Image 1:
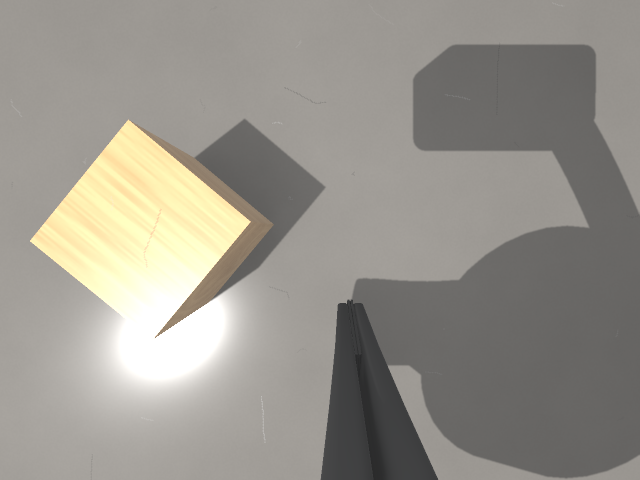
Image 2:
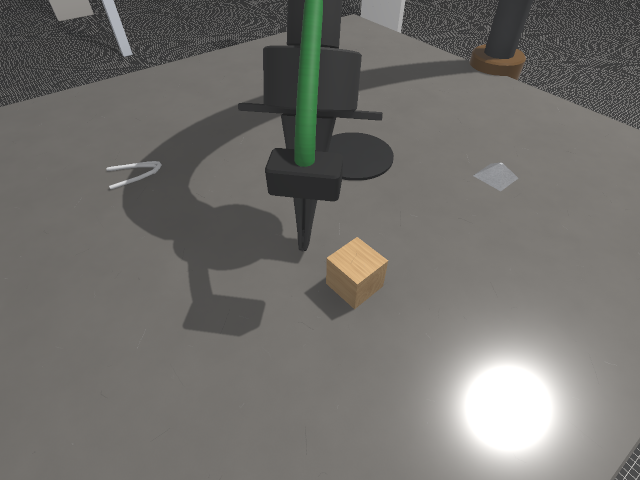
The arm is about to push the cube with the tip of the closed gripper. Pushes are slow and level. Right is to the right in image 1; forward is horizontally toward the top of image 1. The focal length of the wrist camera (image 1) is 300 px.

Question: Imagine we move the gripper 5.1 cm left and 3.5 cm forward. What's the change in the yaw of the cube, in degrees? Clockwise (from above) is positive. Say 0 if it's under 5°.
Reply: -32

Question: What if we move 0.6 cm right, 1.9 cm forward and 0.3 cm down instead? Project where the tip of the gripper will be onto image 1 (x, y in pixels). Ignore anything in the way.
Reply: [366, 262]
